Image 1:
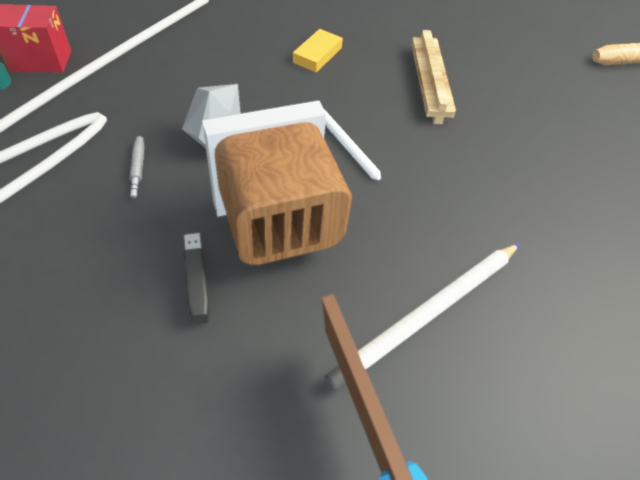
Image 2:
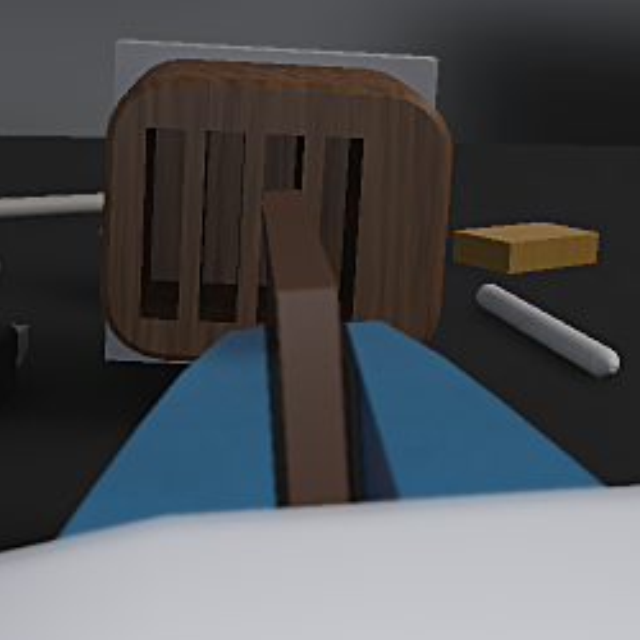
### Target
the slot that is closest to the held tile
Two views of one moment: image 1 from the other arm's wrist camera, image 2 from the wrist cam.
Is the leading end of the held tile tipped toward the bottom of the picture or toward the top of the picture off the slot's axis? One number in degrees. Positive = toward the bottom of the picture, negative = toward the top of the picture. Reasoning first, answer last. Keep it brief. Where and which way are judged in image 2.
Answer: Leading end at (287, 302)
50 mm back along its center line: (301, 380)
If it were straight, that would be at (300, 398)
The difference has a component of 18.3 px toward the top of the picture
At about 9.0 px/mm, that's 18.3 / 9.0 = 2.0 mm
Its tail end leans asin(2.0 / 50) = 2° that way, so its leading end points toward the bottom of the picture
Answer: 2

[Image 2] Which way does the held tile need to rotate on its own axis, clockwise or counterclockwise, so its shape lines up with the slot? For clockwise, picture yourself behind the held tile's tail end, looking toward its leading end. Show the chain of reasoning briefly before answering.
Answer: Across its leading end, its midline runs from (268, 303) to (306, 301)
Matched to the slot, that would run from (268, 301) to (306, 303)
So it's rolled about 7° counterclockwise
Answer: Clockwise

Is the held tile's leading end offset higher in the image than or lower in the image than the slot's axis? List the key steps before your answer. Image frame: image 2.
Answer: Leading end at (287, 302), slot at (280, 231)
Gap along the axis ≈ 48.1 mm
Pushed straight in, it lands at (279, 242)
Its miss has a component of 11.9 px toward the bottom of the picture
Scale that way ≈ 5.9 px/mm
Offset = 11.9 / 5.9 = 2.0 mm
Answer: Lower

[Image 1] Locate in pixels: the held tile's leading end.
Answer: (329, 313)

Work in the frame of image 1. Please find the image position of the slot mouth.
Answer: (297, 230)

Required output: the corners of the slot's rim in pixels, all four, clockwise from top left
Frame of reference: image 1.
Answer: (291, 210), (304, 207), (301, 247), (290, 250)

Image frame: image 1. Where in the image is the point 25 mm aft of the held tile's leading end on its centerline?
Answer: (348, 361)

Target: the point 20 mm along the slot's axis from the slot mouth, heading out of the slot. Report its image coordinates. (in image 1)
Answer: (309, 261)

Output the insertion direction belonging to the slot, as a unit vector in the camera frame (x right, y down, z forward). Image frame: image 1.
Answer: [-0.33, -0.77, 0.55]

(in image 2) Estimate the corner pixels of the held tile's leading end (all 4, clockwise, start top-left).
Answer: (261, 191), (300, 189), (313, 410), (275, 413)

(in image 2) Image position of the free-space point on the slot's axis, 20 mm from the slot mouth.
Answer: (283, 252)

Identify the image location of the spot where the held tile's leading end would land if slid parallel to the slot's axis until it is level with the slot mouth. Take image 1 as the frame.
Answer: (296, 232)

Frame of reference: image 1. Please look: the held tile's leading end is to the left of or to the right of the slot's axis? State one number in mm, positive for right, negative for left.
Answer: -0.5
